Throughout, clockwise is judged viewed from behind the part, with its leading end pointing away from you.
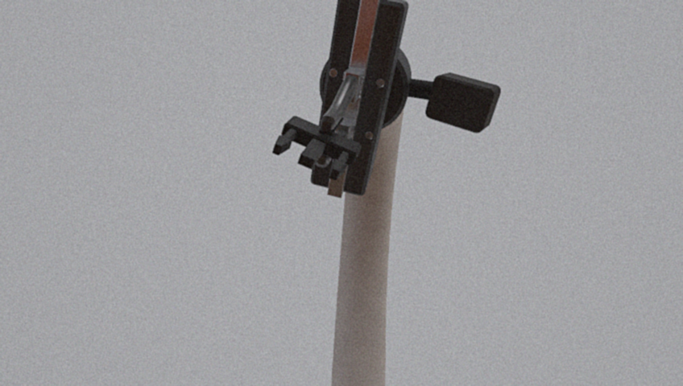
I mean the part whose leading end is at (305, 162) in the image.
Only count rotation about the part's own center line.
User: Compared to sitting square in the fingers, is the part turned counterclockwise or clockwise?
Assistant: counterclockwise
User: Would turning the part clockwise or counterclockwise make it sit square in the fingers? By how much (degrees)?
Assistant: clockwise, 11.1 degrees
